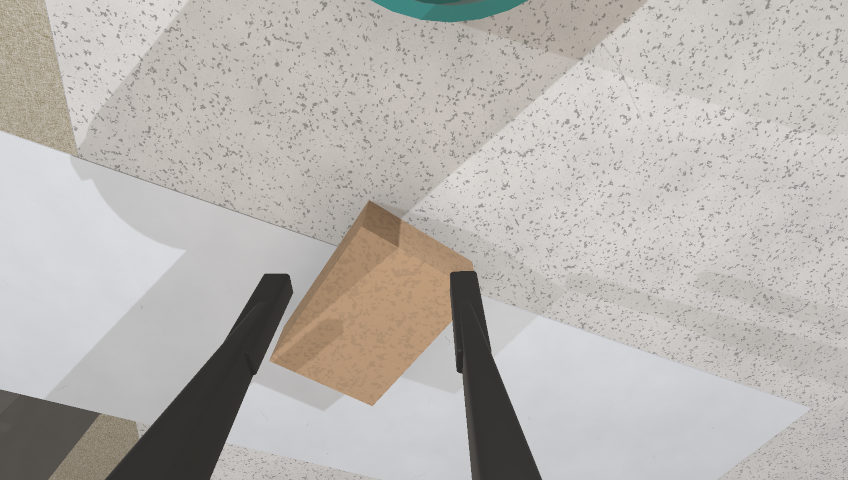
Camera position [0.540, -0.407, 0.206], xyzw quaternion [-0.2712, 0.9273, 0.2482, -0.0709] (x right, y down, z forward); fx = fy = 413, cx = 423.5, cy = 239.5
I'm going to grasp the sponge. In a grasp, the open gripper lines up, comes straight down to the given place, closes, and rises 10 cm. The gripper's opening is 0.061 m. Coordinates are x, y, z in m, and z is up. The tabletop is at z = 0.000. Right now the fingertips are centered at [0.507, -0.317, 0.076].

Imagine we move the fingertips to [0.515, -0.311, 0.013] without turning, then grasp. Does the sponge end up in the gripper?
No

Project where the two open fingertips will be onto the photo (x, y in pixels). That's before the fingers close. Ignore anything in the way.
[308, 212] and [425, 210]
